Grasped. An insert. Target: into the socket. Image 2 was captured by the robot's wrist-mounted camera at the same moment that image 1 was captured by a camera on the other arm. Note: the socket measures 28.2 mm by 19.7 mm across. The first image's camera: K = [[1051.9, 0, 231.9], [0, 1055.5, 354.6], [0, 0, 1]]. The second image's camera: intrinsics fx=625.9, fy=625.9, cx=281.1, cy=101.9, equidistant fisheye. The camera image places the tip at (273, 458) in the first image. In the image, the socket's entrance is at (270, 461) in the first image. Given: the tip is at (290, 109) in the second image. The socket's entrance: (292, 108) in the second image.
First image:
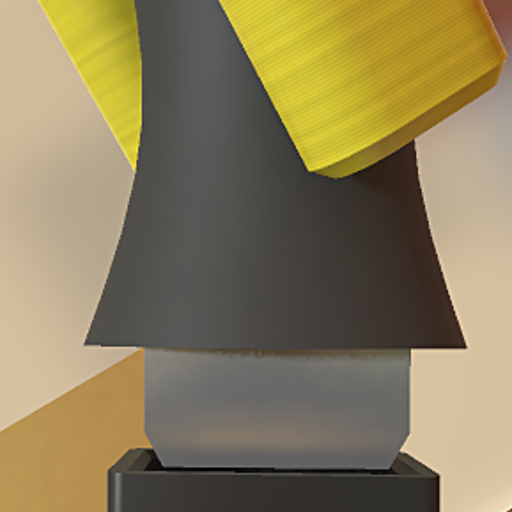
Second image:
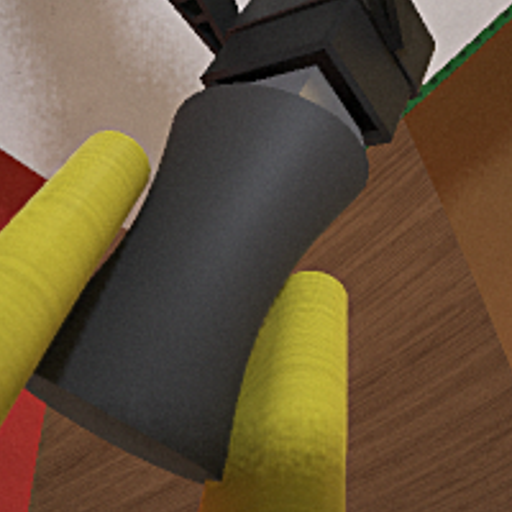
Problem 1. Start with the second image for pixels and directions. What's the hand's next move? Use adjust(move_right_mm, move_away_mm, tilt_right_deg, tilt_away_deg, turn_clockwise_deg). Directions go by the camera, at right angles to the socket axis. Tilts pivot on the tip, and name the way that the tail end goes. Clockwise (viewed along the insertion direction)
adjust(0.2, -0.3, 0, 1, 0)
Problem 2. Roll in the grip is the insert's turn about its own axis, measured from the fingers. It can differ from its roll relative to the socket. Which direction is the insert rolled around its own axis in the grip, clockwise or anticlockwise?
clockwise
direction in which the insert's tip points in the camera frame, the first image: [-0.01, 1.00, 0.02]
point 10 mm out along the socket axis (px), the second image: (271, 144)
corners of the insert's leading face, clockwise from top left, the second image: (225, 89), (316, 65), (360, 130), (268, 146)
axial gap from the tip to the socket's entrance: 0.3 mm
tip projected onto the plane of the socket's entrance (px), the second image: (290, 108)
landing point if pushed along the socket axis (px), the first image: (273, 461)
